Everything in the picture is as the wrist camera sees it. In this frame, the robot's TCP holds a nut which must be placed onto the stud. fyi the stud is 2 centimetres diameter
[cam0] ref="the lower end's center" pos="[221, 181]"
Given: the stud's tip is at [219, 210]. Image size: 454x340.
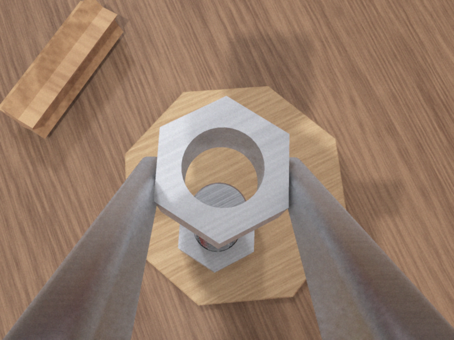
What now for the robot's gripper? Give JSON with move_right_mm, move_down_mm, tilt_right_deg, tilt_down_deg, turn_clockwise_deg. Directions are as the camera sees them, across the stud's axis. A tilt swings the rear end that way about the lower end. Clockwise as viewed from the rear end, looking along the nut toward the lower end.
{"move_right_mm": -0.2, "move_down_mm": 4.4, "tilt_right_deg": 0, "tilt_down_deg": 0, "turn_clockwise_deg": 0}

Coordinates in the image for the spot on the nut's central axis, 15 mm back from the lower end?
[222, 168]

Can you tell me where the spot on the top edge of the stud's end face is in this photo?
[219, 183]

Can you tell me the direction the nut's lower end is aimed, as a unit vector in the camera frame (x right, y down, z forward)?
[-0.03, 0.24, 0.97]

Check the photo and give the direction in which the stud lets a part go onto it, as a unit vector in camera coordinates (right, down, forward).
[-0.03, 0.24, 0.97]

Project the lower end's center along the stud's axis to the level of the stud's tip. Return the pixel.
[219, 197]

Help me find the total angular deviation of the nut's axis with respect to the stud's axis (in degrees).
0 degrees
